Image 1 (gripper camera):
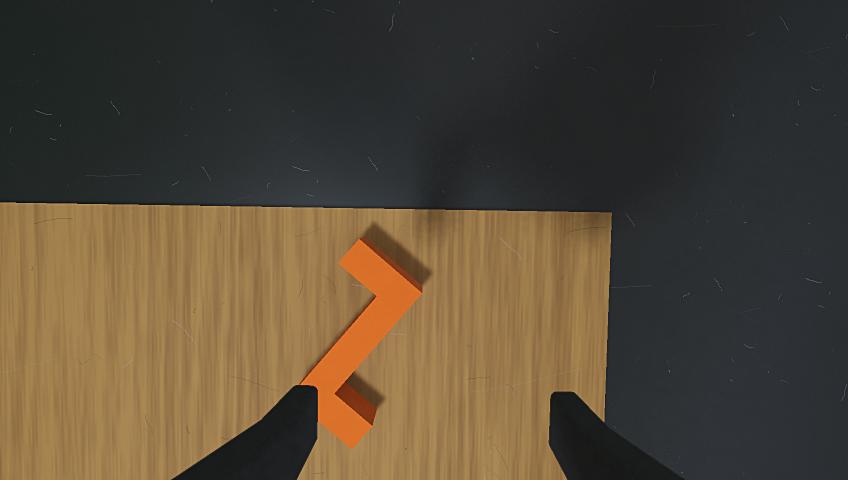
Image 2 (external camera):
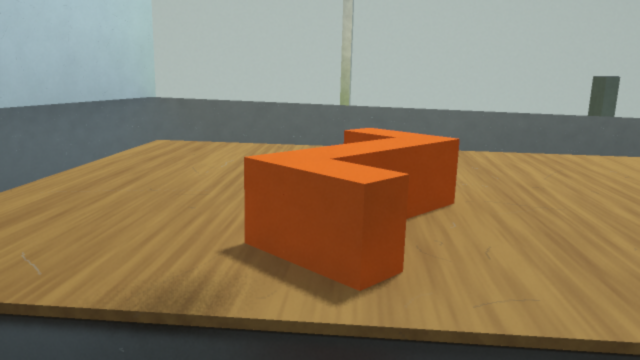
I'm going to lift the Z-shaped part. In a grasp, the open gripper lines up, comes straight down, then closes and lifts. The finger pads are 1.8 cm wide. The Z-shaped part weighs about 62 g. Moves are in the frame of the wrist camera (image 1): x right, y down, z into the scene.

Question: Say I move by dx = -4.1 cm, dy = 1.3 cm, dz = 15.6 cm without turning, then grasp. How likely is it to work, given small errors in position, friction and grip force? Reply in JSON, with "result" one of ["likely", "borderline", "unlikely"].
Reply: {"result": "likely"}

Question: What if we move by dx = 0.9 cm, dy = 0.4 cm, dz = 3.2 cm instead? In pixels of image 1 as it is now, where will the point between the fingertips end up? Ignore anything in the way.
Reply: (455, 400)

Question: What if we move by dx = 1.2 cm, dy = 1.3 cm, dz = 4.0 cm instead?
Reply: (462, 416)
